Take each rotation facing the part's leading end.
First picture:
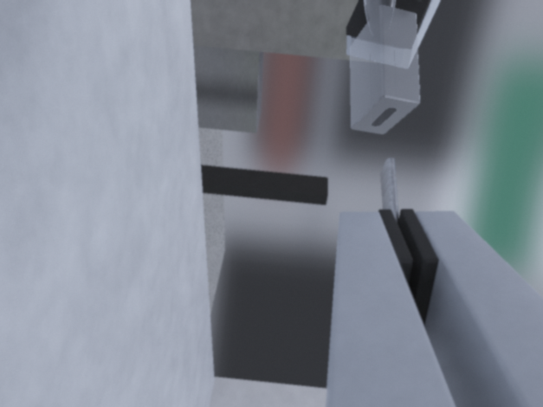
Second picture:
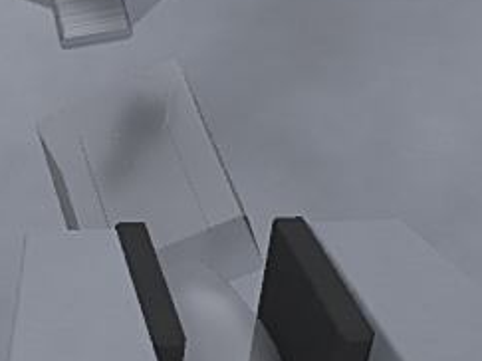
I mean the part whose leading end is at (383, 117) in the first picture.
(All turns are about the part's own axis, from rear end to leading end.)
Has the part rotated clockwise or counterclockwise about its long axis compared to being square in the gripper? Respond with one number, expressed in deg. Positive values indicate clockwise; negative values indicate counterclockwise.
+24
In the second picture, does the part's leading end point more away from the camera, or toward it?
away
